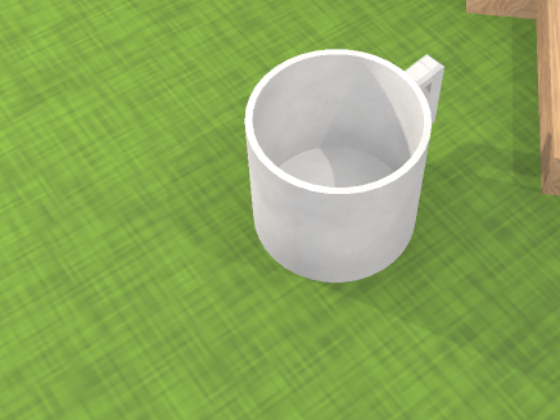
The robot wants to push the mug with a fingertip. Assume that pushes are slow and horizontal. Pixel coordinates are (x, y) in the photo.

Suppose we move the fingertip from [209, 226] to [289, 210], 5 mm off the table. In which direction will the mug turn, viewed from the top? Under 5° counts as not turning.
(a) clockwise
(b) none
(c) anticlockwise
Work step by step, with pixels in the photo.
In the photo, it goes mostly right.
The center of mass is at [343, 169]. Projected to the push's height, it's at [342, 199].
The push's line passes through the center of mass.
Pushing right, through the center of mass, slides it with almost no turn.
Answer: b
